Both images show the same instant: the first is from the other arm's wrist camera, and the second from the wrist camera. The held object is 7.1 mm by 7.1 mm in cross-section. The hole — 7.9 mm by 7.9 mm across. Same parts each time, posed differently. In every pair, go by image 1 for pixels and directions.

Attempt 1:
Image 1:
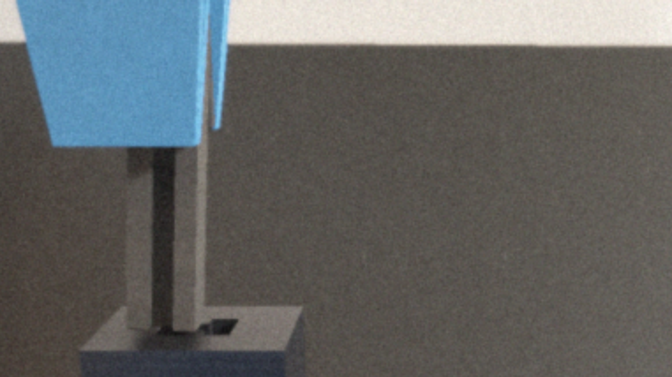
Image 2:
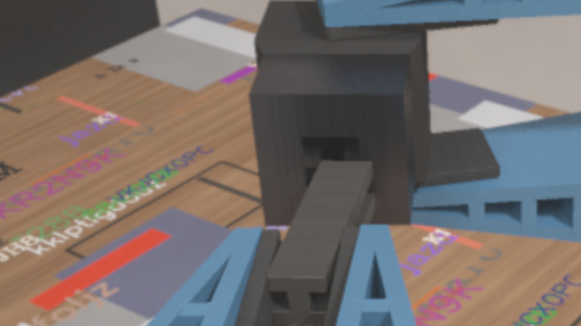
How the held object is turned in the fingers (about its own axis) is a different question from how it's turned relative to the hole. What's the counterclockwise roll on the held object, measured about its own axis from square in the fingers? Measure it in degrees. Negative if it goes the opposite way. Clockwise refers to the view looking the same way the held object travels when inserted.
-0.1
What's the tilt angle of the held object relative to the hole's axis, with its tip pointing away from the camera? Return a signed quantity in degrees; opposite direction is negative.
-4.1
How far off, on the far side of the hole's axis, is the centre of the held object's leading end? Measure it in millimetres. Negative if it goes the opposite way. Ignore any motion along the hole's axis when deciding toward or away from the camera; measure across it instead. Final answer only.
-1.6

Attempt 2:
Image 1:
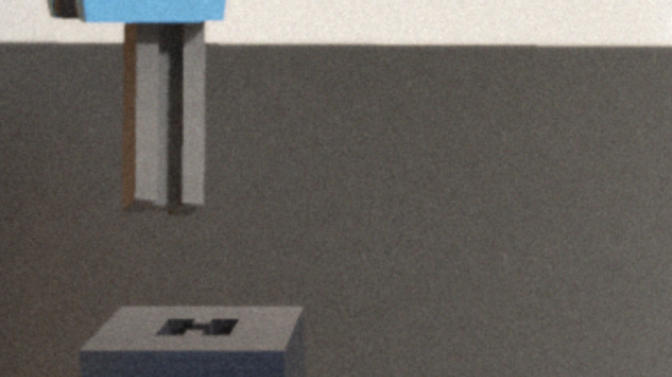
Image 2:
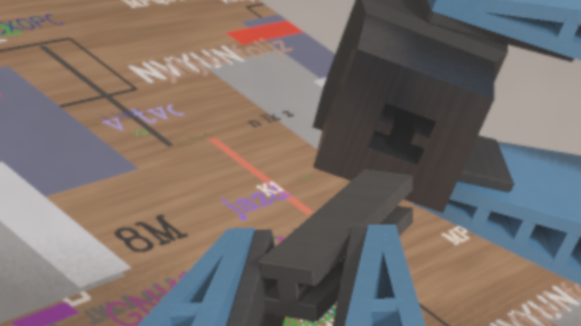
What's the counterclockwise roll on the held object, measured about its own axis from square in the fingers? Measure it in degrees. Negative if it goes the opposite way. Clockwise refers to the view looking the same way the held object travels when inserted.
-2.2
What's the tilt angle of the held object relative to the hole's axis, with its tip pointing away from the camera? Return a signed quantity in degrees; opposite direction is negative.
-19.2

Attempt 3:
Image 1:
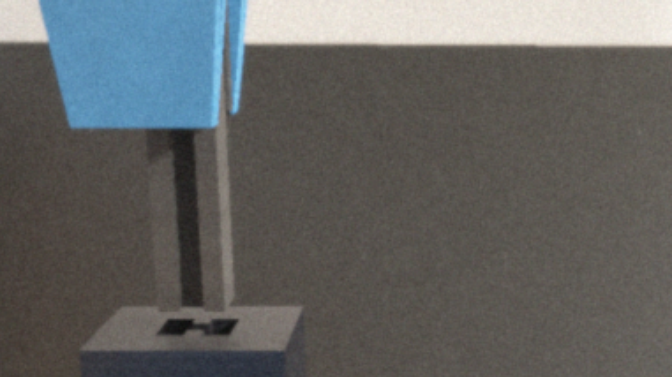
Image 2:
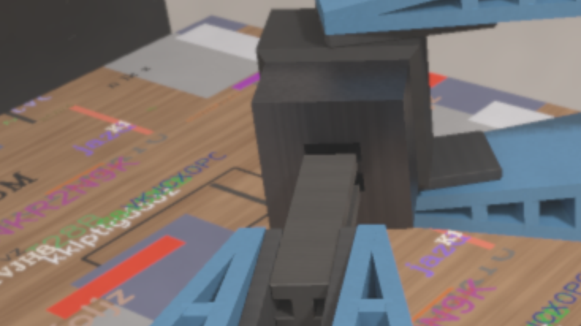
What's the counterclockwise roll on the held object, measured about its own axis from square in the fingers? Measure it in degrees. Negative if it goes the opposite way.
0.0
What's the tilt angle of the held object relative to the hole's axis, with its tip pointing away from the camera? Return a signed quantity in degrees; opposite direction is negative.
0.0
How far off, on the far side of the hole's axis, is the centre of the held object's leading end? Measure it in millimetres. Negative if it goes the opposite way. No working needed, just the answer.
0.0

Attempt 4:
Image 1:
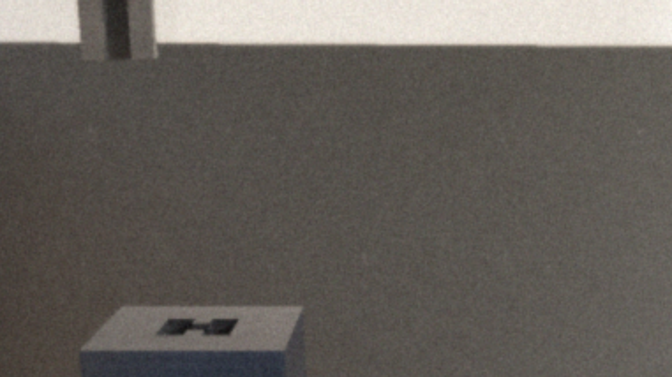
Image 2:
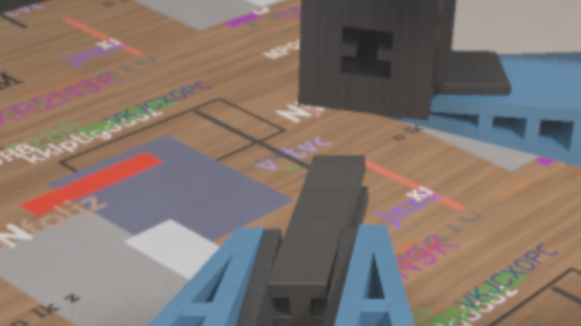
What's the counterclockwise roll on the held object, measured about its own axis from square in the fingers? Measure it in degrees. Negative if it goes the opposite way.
0.0
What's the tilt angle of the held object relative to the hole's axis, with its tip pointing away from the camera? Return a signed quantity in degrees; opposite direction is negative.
-0.5
